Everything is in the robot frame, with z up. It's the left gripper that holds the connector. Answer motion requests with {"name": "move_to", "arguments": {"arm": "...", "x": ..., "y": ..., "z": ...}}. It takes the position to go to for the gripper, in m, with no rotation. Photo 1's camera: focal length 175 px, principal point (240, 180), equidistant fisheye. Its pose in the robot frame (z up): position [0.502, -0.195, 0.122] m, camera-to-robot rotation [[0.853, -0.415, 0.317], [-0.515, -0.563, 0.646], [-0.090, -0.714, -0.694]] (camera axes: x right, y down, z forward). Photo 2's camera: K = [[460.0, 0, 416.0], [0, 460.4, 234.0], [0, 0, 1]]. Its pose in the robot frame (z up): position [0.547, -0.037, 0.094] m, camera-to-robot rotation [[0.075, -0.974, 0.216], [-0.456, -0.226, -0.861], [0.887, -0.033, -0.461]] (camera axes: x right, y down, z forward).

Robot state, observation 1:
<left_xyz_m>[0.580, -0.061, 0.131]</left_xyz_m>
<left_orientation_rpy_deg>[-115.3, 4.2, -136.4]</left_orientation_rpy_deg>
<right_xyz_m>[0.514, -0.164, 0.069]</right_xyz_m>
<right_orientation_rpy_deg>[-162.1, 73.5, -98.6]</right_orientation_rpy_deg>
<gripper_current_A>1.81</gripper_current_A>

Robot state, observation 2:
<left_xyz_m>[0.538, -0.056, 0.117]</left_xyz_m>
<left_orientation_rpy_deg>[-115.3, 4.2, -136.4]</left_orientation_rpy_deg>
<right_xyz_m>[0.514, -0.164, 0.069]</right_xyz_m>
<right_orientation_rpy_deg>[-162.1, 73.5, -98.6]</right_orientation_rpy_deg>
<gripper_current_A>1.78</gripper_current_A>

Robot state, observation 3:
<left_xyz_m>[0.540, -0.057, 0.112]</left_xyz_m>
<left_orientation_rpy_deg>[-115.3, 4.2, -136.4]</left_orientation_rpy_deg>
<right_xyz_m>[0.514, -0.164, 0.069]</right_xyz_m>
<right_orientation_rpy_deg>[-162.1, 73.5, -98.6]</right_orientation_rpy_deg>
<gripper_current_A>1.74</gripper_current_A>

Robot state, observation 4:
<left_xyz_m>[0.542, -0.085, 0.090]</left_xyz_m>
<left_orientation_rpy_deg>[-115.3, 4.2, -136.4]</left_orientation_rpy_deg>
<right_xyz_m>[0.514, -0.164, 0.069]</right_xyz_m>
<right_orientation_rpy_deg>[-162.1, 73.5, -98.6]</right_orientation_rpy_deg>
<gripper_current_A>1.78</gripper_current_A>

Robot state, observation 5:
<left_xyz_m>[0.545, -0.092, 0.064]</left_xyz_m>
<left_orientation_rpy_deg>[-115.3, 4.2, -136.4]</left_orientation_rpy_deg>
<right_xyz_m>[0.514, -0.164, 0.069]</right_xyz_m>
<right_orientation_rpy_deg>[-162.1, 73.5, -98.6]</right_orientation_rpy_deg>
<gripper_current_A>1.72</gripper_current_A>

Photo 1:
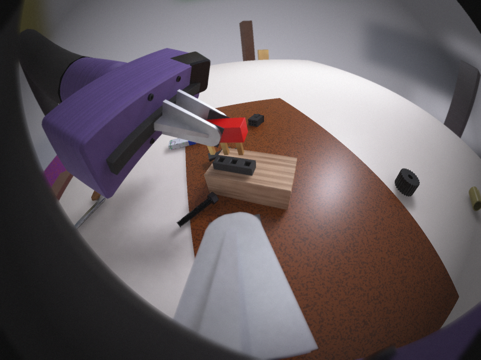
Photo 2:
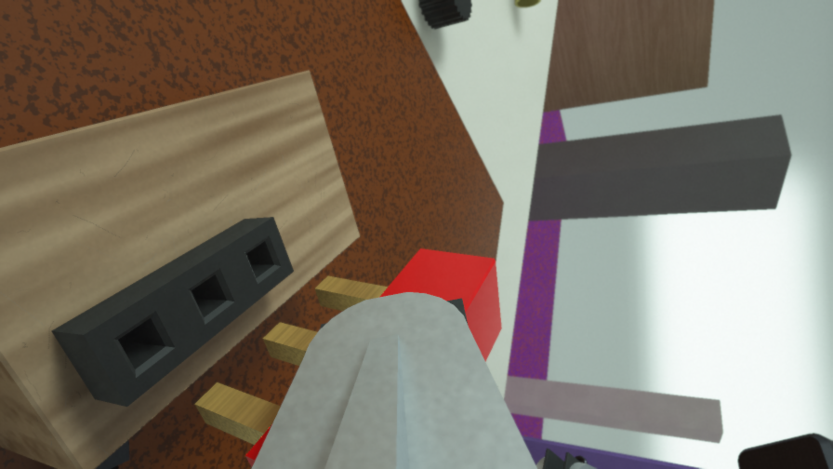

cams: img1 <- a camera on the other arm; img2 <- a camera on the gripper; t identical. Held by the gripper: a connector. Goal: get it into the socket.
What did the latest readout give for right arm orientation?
[-162.1, 73.5, -98.6]

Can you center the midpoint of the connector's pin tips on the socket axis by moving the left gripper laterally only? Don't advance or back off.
{"name": "move_to", "arguments": {"arm": "left", "x": 0.551, "y": -0.090, "z": 0.064}}
